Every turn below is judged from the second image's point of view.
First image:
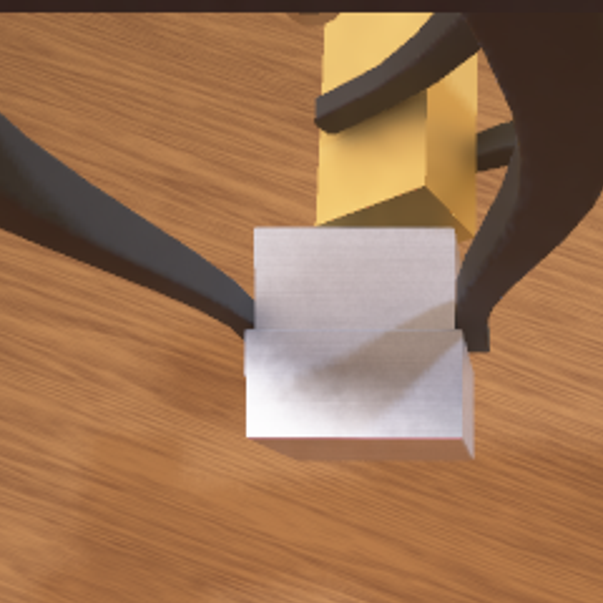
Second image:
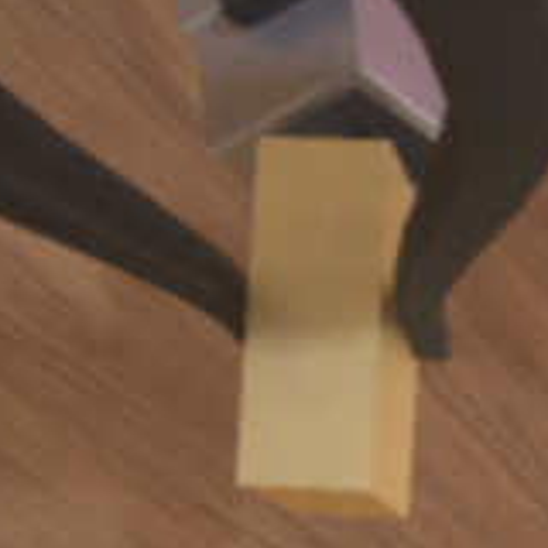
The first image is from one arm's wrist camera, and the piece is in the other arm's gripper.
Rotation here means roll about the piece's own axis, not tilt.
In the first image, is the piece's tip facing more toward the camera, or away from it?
toward
